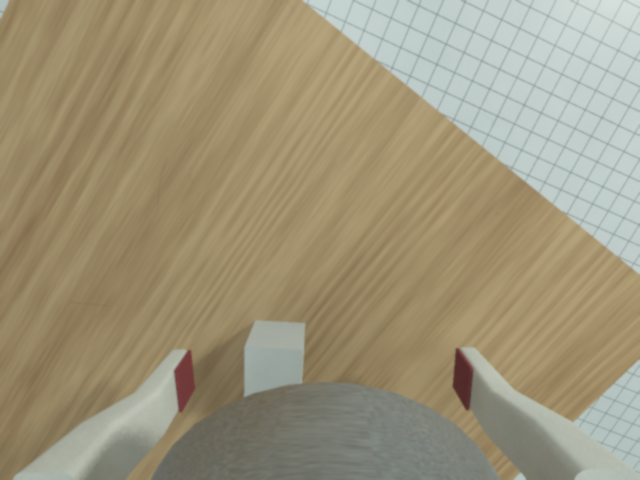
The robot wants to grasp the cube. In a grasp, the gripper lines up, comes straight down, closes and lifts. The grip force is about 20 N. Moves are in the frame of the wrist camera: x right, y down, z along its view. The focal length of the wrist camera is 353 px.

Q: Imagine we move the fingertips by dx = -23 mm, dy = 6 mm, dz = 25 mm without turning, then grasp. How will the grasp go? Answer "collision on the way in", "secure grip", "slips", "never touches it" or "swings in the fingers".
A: secure grip
